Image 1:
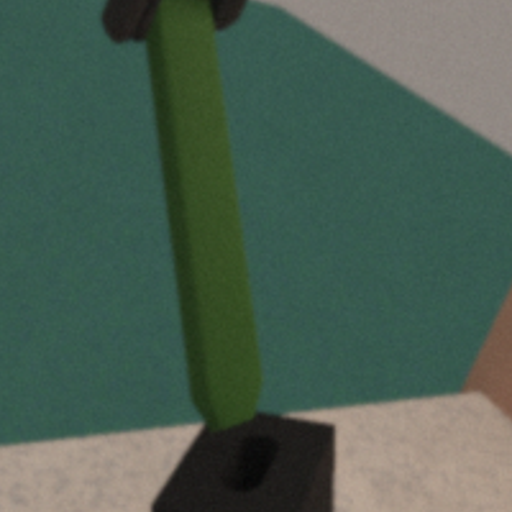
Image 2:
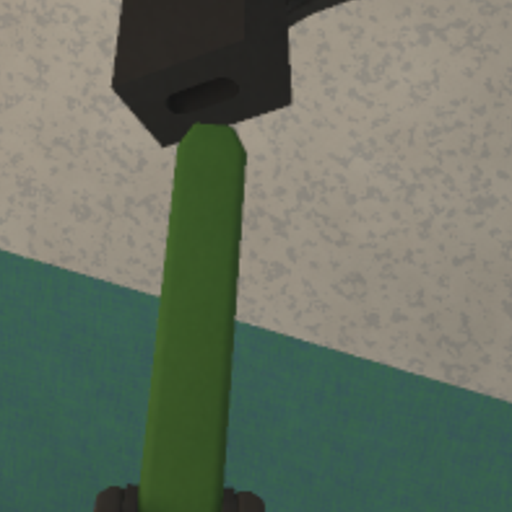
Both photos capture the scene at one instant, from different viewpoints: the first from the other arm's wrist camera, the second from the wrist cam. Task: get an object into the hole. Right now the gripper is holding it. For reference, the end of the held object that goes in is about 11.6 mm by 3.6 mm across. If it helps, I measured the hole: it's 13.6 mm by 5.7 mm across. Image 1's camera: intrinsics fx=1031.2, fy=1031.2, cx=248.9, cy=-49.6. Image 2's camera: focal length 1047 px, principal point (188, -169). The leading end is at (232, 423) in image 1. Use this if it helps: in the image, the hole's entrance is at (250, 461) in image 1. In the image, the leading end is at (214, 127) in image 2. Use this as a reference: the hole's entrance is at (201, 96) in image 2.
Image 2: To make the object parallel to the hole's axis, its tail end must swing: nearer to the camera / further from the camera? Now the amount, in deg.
17.7° nearer
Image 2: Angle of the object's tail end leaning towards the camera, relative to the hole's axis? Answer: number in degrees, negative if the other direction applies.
-17.7
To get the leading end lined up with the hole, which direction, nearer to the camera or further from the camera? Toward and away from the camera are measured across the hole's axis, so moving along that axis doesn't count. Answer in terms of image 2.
nearer
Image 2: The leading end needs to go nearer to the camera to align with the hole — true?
yes
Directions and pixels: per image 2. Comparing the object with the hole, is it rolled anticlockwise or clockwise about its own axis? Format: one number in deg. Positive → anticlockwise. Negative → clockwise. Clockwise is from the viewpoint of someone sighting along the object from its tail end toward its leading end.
-30.3
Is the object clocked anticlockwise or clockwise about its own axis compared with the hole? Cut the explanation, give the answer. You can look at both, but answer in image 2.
clockwise
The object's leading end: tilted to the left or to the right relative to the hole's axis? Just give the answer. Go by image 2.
right
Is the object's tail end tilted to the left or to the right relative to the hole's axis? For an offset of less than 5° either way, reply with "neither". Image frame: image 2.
neither
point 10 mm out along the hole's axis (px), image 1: (251, 388)
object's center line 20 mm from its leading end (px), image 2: (202, 250)
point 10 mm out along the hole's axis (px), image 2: (200, 143)
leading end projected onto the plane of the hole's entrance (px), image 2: (214, 101)
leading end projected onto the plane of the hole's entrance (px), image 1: (231, 464)
